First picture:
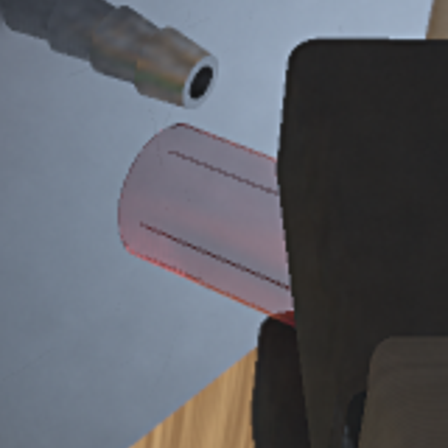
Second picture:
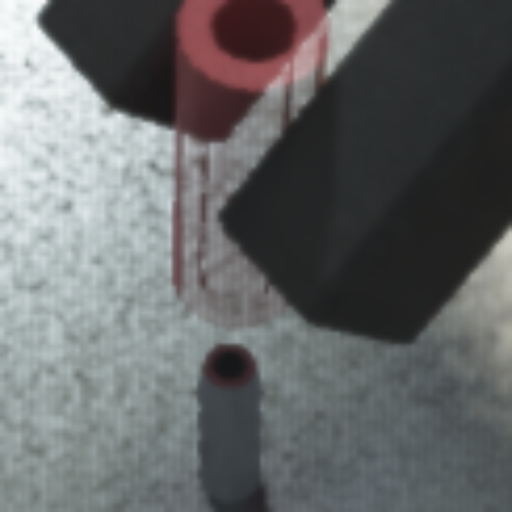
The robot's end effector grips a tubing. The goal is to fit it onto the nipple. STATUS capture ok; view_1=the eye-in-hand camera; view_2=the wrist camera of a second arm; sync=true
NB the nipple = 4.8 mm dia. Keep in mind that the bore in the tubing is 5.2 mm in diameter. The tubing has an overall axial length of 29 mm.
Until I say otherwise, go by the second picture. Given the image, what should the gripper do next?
Tilt the tubing's tail end 2° left and 5° farther from the camera, pivoting on its leading end. Shift the tubing 7 mm closer to the camera. Then push it straight on.
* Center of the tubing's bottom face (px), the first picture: [159, 189]
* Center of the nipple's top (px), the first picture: [201, 82]
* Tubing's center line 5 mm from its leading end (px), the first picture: [222, 215]
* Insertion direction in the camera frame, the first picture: [-0.75, -0.44, 0.50]
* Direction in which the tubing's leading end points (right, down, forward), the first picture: [-0.76, -0.36, 0.55]
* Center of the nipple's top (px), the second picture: [229, 365]
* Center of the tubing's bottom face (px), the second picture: [235, 274]
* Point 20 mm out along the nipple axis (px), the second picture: [229, 189]
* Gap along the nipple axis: 1 mm
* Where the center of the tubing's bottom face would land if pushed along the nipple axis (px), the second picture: [235, 279]
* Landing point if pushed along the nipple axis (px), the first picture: [152, 185]
